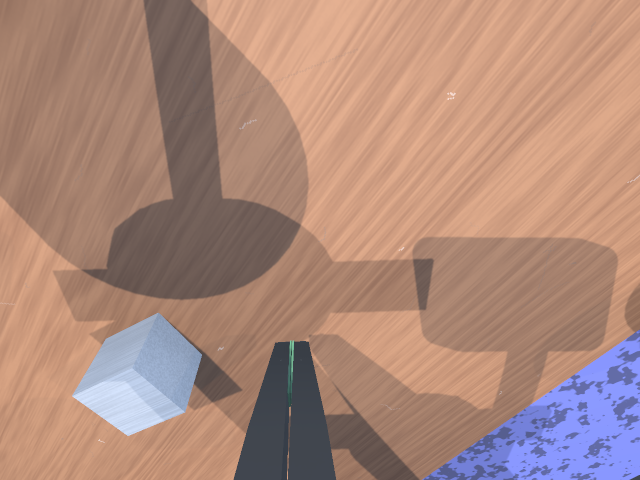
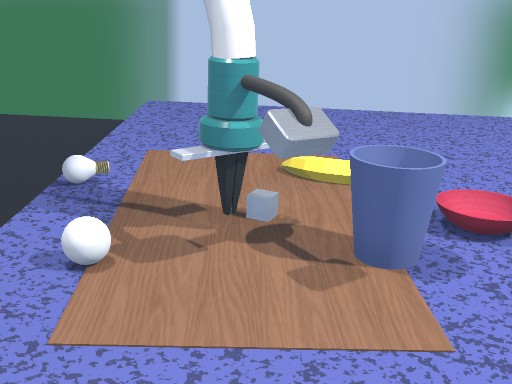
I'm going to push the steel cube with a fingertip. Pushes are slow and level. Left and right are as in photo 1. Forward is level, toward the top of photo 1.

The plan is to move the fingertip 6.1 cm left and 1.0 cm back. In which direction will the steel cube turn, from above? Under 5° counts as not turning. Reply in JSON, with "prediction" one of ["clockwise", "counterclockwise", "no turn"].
{"prediction": "counterclockwise"}
